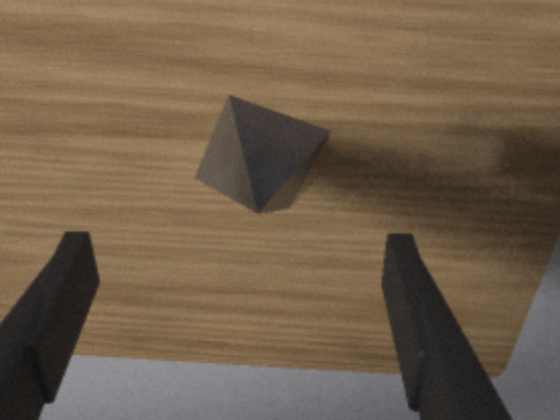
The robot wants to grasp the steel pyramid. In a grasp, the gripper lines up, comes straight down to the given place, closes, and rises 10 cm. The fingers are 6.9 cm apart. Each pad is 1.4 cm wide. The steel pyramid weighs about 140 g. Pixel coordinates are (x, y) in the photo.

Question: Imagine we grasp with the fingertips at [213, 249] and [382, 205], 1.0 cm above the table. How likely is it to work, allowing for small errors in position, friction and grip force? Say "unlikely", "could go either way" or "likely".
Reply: unlikely
